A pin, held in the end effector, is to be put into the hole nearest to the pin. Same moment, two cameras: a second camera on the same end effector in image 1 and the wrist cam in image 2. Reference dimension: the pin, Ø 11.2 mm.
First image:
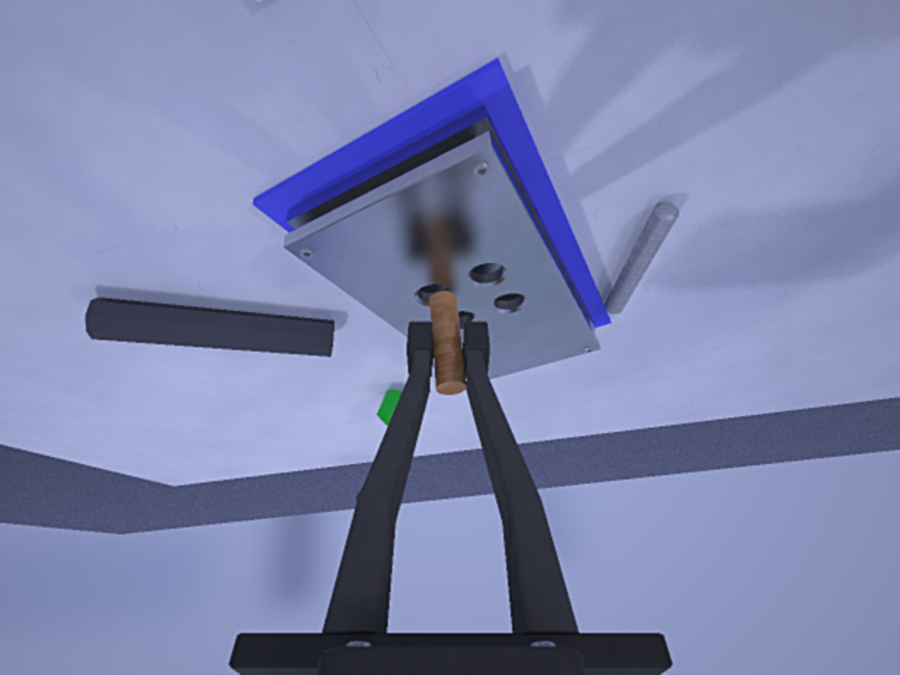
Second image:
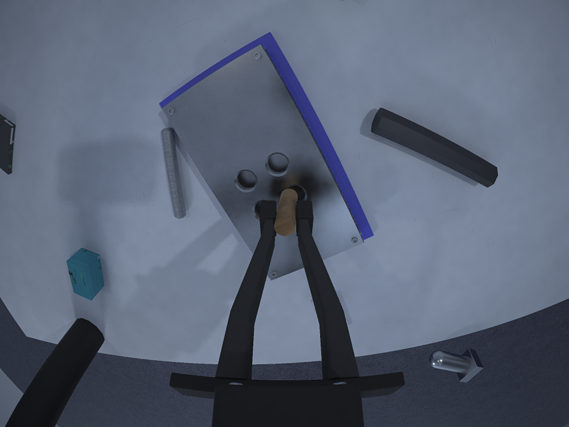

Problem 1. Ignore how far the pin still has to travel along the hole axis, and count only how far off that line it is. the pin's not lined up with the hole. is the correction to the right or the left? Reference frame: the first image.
to the left
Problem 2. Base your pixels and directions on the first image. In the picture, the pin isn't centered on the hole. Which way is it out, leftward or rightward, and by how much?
Rightward, 3.7 mm
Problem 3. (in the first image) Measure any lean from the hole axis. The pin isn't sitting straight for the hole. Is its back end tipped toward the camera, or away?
Toward
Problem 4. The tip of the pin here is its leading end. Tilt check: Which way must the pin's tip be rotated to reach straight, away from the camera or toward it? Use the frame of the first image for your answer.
The tip must be rotated 3° toward the camera.
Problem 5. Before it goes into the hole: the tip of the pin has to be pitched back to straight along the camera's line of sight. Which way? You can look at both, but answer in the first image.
Toward the lens
